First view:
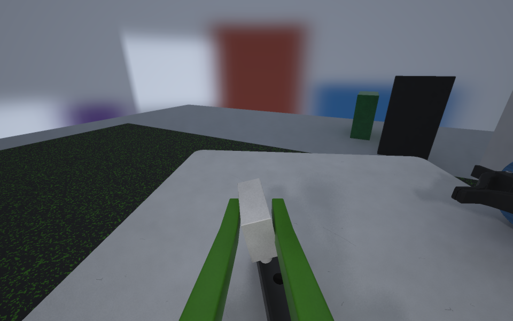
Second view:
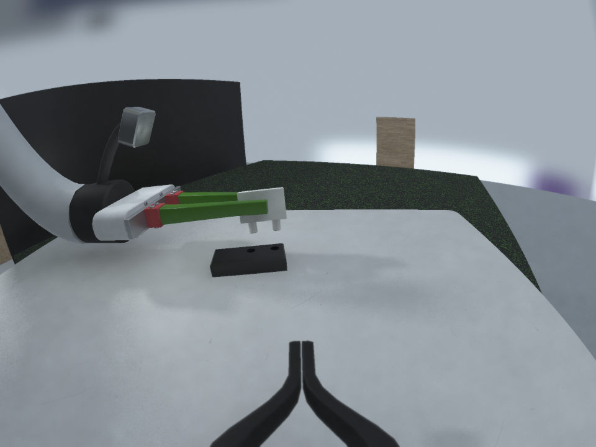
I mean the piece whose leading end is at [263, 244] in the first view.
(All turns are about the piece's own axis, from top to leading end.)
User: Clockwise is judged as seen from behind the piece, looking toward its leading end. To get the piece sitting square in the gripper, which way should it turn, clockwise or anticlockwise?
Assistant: Clockwise

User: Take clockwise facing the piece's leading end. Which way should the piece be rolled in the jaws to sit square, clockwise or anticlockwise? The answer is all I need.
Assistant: Anticlockwise

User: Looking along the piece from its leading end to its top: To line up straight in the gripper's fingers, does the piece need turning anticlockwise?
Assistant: Yes

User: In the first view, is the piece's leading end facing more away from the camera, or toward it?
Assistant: Away
